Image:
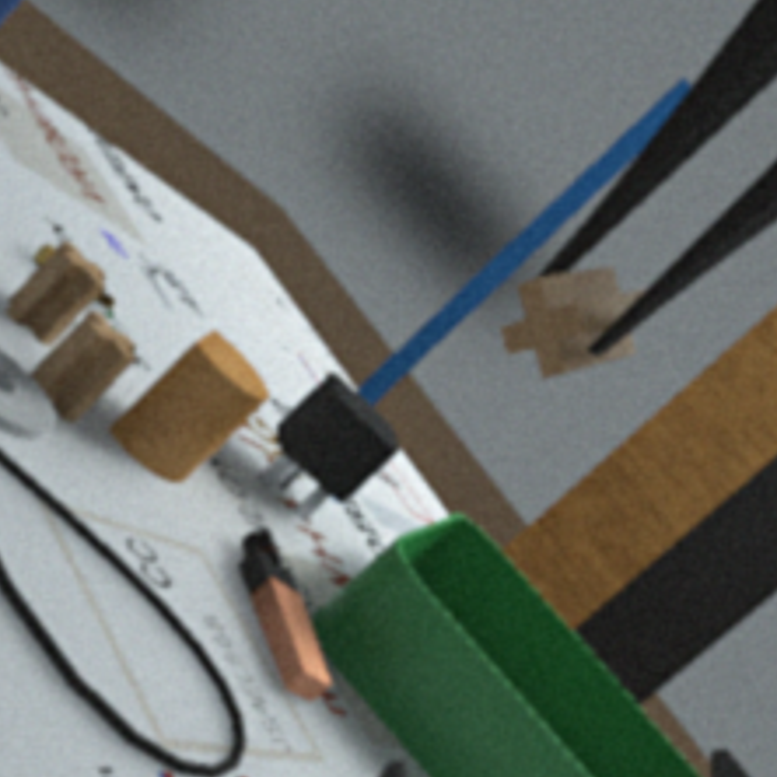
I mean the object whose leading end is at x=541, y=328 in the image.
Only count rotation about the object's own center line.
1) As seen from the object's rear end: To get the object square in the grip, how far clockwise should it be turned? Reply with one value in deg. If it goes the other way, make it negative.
30.5
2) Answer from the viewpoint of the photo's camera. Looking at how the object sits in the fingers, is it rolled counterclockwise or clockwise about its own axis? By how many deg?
clockwise, 30.5 degrees
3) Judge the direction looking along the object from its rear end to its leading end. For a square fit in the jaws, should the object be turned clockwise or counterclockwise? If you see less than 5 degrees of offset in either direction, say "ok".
clockwise
